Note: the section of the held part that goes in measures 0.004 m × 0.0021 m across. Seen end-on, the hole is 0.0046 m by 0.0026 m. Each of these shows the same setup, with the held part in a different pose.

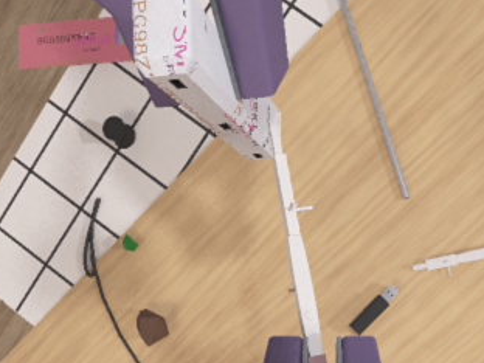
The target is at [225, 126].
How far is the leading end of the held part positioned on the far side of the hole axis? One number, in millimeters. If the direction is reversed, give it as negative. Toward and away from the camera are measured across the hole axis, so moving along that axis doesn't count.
-6.4

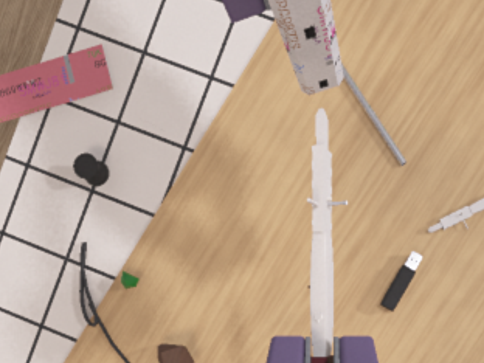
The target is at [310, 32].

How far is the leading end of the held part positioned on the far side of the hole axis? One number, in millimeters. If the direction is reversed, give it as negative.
3.5

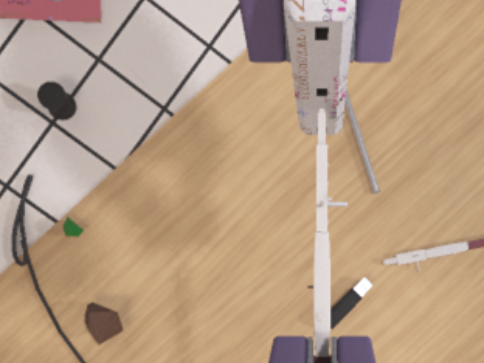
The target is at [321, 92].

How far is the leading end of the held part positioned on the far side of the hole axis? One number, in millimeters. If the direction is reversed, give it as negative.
0.0

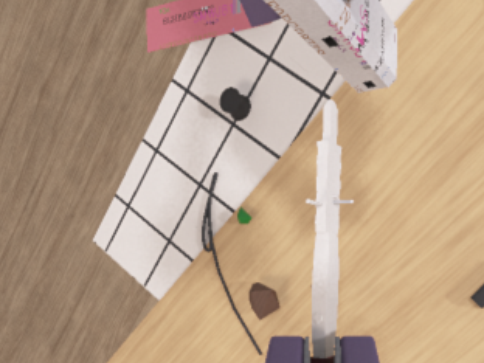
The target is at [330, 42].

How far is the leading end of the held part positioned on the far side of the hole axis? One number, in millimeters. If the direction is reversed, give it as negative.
2.8
